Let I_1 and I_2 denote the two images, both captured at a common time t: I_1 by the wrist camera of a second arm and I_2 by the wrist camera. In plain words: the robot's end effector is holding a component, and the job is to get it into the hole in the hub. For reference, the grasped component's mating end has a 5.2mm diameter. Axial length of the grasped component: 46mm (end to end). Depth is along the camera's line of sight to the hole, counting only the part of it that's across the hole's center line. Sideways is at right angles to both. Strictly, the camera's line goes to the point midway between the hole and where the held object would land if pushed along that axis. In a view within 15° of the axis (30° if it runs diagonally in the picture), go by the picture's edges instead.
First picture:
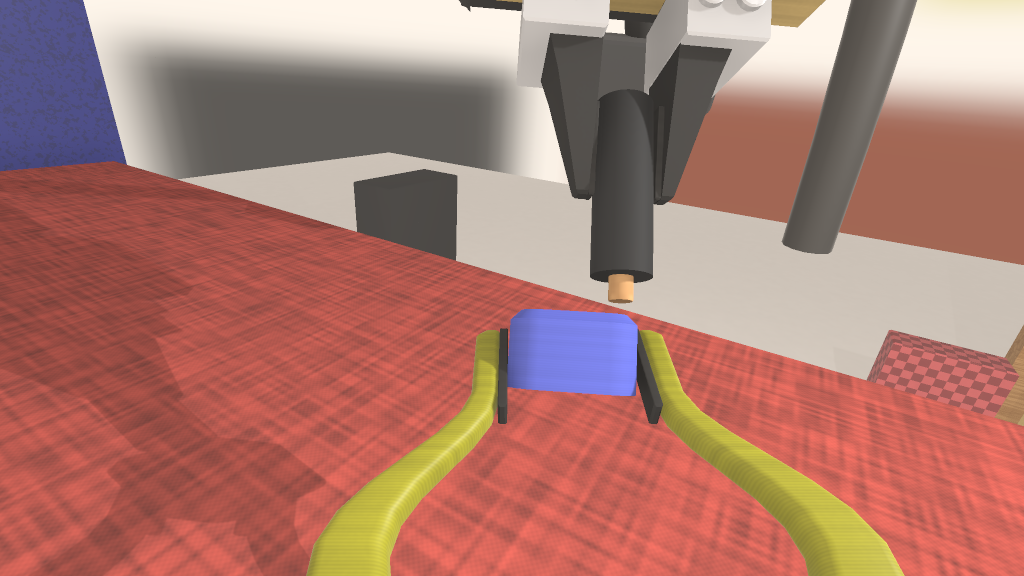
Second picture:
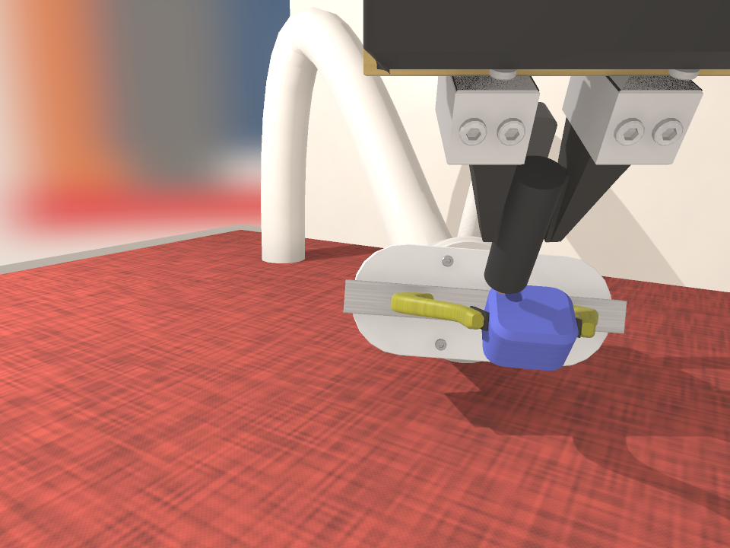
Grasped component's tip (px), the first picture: (620,301)
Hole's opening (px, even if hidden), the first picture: (599,314)
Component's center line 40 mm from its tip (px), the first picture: (623,128)
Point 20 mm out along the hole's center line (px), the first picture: (602,223)
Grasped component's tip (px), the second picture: (502,287)
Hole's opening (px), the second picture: (514,294)
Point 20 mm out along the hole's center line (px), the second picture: (528,249)
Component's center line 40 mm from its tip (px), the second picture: (533,189)
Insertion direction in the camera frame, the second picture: [0.00, 0.68, 0.73]
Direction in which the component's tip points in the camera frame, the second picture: [0.00, 0.65, 0.76]
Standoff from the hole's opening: 3.2 mm
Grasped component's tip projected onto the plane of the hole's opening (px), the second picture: (500,294)
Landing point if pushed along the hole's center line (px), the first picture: (620,316)
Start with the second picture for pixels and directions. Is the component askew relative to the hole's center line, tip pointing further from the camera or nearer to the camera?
Further
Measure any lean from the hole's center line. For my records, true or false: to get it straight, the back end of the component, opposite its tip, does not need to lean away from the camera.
False
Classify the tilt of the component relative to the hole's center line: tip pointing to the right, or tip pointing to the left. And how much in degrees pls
Left, 1 degree
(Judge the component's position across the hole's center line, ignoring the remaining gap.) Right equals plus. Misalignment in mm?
-4.1 mm
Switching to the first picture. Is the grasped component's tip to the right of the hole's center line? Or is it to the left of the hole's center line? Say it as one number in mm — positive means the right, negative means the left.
4.3
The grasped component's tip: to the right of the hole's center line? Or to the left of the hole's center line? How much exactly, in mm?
Right, 4.3 mm
